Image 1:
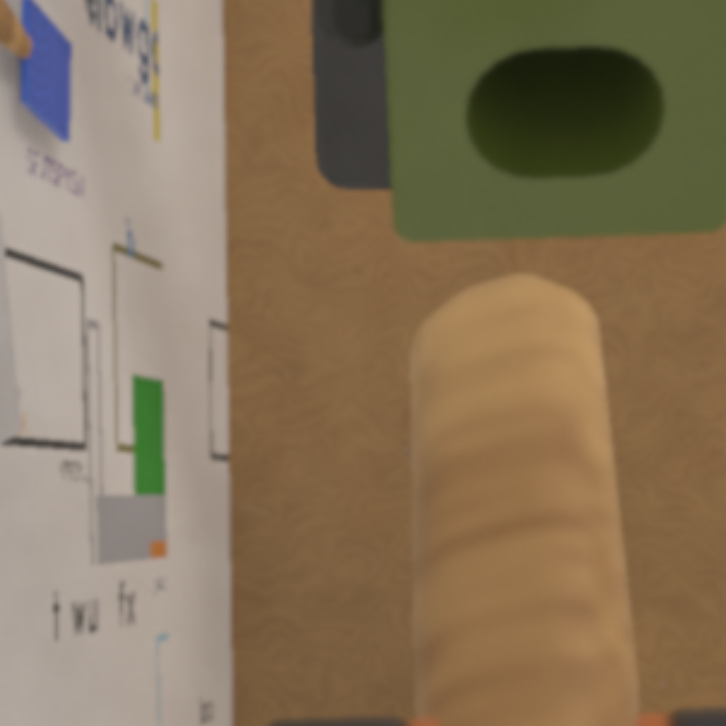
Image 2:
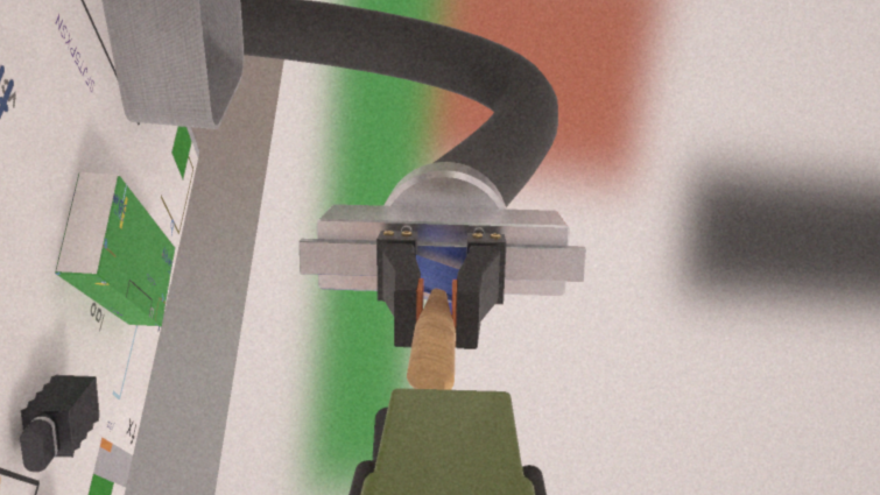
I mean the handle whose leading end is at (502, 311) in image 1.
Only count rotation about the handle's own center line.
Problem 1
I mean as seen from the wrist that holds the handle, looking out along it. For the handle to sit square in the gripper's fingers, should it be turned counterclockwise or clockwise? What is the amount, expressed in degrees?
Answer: 18° clockwise
